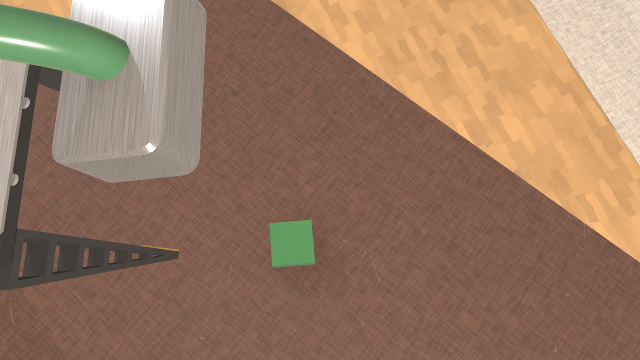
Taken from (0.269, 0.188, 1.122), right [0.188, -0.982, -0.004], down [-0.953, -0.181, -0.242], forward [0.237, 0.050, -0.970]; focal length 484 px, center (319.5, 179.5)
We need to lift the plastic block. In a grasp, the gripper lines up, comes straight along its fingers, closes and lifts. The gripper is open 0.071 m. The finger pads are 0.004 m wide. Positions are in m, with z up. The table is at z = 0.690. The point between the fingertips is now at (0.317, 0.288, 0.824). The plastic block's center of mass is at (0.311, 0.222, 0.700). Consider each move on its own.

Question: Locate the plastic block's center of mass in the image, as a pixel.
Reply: (292, 243)

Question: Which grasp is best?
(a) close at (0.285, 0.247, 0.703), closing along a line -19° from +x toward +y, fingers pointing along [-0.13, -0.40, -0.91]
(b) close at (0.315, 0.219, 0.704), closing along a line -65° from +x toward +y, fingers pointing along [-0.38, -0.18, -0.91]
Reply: (b)

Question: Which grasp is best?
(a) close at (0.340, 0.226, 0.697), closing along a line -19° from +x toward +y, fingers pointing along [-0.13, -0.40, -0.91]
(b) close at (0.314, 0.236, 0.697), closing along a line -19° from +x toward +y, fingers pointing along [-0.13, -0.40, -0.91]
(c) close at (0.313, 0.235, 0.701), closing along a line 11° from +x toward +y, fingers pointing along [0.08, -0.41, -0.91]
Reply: (c)

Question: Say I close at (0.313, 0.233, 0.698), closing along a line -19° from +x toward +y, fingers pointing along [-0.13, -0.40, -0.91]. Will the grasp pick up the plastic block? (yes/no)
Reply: no

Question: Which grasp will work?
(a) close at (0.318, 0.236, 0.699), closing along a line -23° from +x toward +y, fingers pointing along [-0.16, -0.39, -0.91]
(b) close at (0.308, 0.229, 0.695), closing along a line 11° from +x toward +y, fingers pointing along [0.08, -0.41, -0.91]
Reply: (b)

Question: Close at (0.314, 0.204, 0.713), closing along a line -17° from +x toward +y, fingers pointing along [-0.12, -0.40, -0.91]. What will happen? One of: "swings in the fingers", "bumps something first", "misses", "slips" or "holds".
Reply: misses

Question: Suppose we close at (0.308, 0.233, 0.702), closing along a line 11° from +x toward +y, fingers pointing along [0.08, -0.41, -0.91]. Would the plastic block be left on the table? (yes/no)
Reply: no

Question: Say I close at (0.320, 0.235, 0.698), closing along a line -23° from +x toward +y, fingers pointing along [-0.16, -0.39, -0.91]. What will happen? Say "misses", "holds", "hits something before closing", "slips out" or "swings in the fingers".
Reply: slips out

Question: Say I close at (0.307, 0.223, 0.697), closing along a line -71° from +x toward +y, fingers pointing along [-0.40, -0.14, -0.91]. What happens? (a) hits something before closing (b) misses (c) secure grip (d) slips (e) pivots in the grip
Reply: c

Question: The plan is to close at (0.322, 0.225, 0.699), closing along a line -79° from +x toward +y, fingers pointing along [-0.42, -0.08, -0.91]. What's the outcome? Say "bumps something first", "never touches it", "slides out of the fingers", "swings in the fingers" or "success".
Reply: success
